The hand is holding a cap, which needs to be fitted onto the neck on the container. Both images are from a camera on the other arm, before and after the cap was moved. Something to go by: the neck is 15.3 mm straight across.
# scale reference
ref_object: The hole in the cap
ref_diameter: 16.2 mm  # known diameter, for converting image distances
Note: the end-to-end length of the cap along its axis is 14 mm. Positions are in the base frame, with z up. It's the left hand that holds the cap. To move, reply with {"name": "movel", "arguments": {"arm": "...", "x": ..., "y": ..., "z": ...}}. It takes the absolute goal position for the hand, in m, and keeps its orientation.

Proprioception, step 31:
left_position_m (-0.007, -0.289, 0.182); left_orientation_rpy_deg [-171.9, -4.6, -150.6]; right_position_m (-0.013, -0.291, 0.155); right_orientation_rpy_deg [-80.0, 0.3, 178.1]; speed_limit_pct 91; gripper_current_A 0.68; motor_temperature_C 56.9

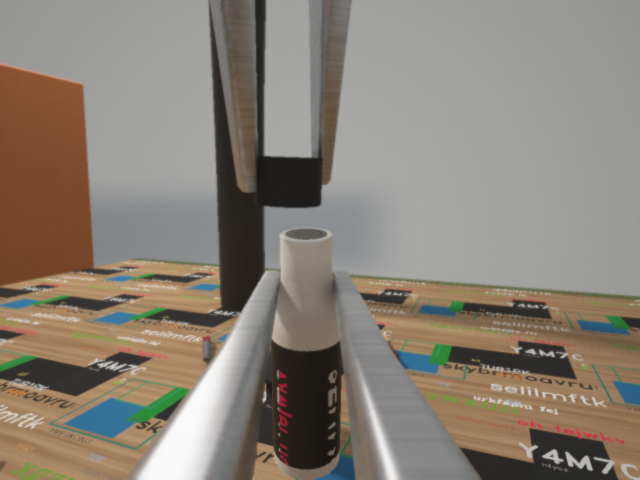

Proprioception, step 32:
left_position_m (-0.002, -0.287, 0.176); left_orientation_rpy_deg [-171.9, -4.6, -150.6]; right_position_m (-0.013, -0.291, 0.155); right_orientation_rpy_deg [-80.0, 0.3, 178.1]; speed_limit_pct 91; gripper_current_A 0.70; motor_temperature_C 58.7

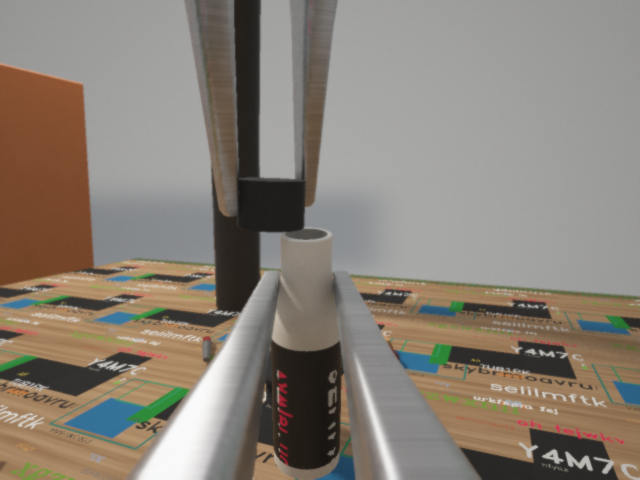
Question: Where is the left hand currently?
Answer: (-0.002, -0.287, 0.176)
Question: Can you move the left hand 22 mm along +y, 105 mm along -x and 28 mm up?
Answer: {"name": "movel", "arguments": {"arm": "left", "x": -0.107, "y": -0.265, "z": 0.204}}
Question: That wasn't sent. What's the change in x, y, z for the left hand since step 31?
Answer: (0.005, 0.002, -0.006)
